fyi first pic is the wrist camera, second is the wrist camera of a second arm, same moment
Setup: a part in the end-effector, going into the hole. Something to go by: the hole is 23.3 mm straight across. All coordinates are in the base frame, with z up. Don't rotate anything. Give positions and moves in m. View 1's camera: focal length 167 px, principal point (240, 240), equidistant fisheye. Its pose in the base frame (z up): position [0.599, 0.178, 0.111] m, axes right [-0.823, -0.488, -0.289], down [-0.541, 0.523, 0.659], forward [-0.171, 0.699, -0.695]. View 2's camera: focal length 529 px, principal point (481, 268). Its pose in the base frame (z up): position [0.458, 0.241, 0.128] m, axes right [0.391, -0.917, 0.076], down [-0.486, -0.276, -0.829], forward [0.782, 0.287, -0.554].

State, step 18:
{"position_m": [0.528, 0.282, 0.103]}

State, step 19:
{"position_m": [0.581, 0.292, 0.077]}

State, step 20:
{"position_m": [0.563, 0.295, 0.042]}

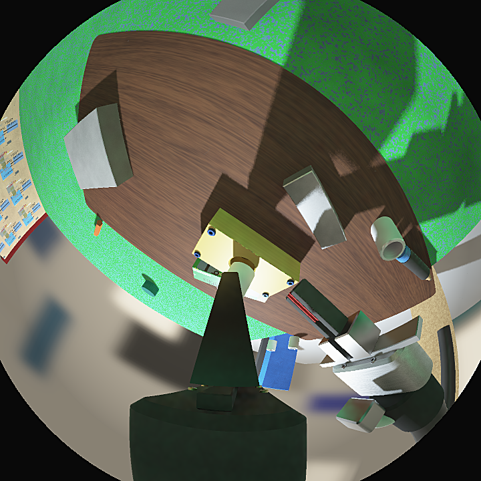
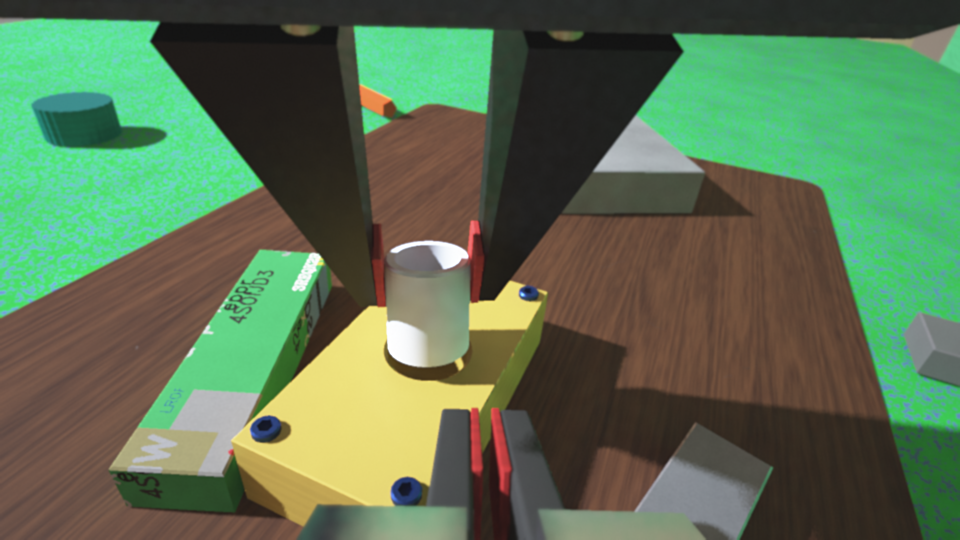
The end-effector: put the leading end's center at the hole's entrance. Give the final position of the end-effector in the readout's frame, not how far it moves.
[0.565, 0.296, 0.038]
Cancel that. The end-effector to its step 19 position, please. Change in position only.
[0.018, -0.003, 0.035]
